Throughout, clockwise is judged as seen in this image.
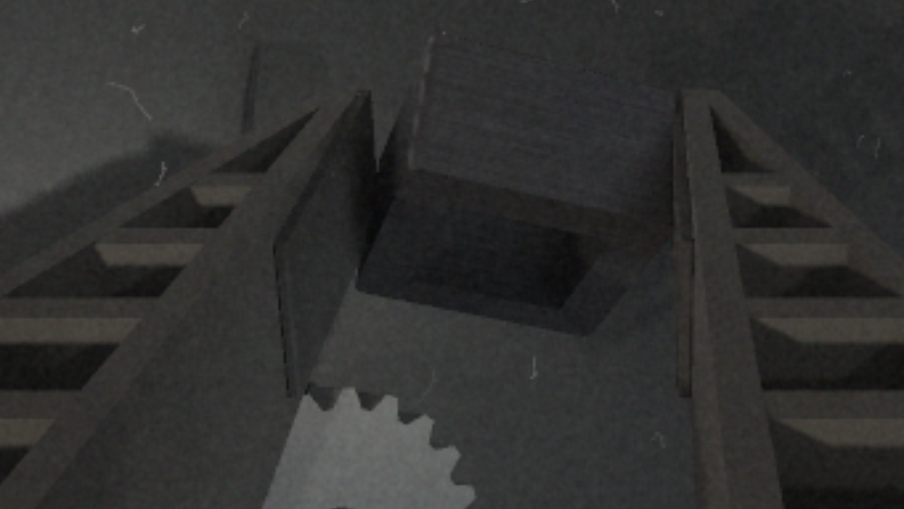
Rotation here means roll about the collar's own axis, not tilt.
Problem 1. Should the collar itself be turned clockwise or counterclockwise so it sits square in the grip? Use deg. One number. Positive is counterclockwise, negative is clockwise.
21
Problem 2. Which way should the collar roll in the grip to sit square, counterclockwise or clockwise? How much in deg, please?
counterclockwise, 21°
